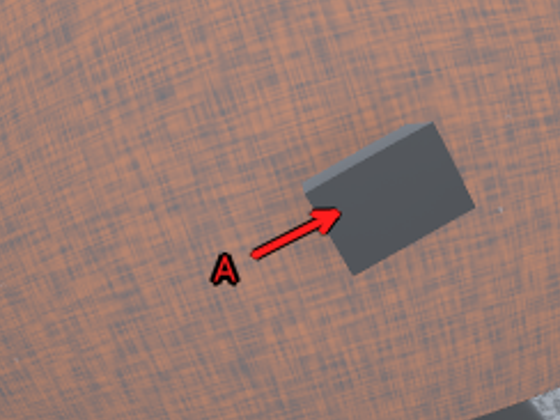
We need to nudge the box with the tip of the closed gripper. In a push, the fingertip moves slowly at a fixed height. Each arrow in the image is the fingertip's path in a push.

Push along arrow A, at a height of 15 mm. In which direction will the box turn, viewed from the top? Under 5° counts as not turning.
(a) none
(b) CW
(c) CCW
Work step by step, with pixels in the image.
The push goes from (255, 254) to (335, 213).
In the image, it goes mostly right.
The center of mass is at (382, 193). Projected to the push's height, it's at (379, 190).
The push's line passes through the center of mass.
Pushing right, through the center of mass, slides it with almost no turn.
Answer: a
